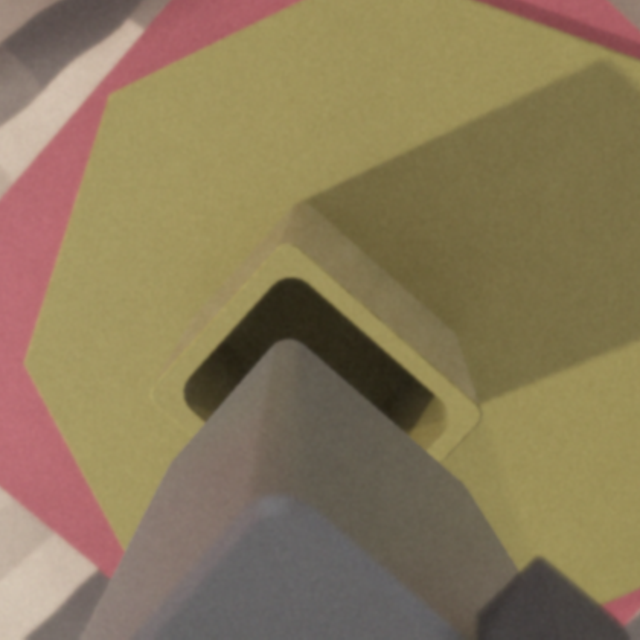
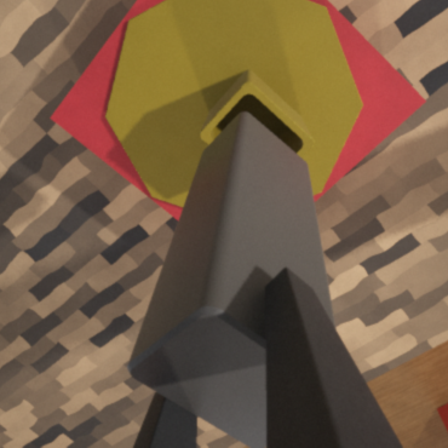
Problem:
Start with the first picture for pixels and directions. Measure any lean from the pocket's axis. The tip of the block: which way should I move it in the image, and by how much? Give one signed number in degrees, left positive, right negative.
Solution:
-2.0°

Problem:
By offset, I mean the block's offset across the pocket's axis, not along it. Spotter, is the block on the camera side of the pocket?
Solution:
No

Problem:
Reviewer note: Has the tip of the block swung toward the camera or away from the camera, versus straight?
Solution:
The tip has swung 8.6° away from the camera.

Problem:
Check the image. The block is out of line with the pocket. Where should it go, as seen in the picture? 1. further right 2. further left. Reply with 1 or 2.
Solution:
2

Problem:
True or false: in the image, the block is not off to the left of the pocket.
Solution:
True

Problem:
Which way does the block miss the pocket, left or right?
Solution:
right
